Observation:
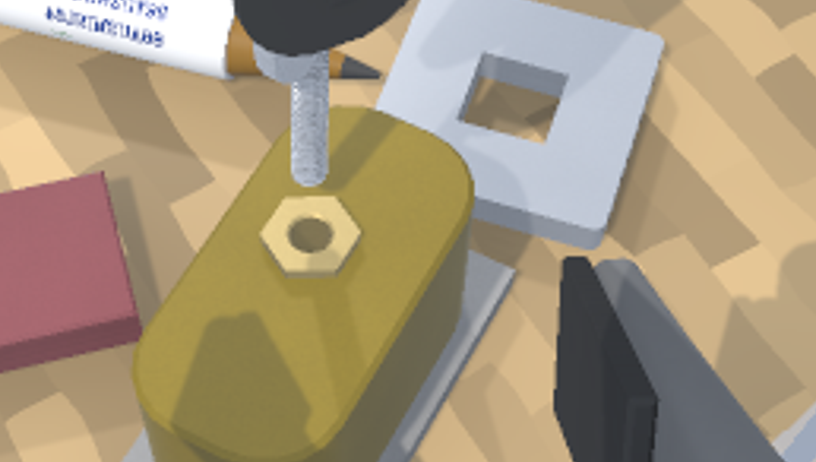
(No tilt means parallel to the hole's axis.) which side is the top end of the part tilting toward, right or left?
right
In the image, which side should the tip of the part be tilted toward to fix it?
Right
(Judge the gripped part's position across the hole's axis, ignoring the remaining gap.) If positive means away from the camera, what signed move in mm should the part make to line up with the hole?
-6 mm
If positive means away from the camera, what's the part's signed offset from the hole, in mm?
+6 mm
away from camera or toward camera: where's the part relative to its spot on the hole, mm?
away from camera, 6 mm
